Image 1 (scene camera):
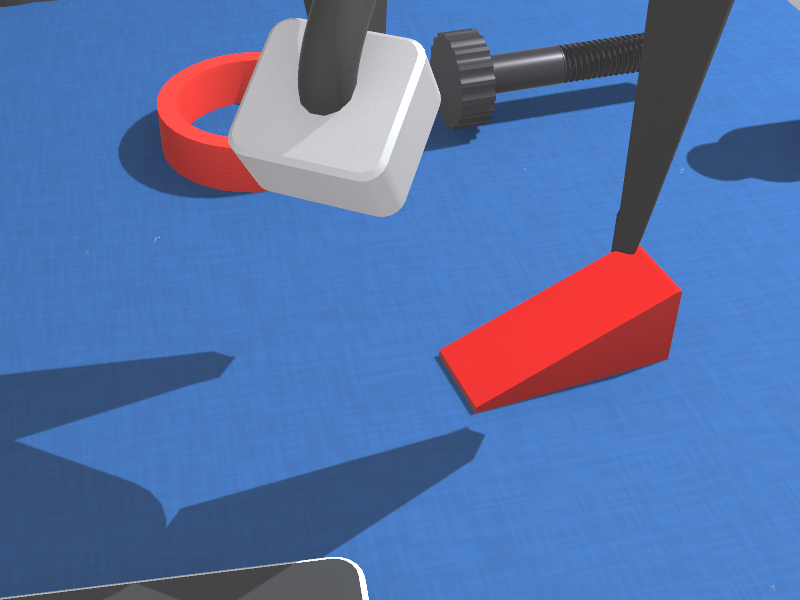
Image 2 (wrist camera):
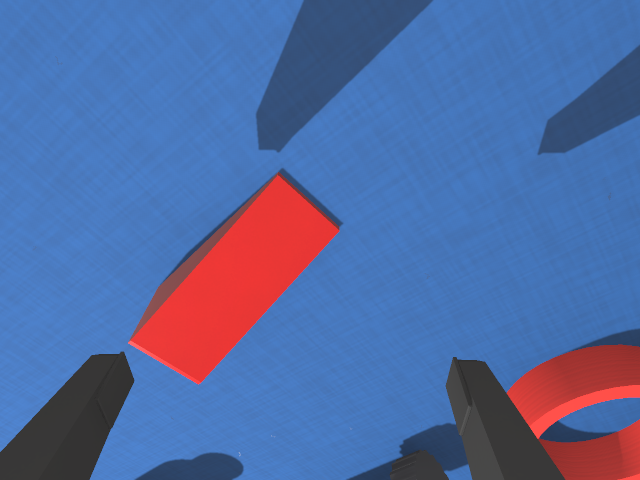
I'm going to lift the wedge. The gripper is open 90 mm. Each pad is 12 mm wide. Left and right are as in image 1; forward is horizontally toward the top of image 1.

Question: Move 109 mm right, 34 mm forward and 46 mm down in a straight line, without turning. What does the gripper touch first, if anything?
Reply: Nothing
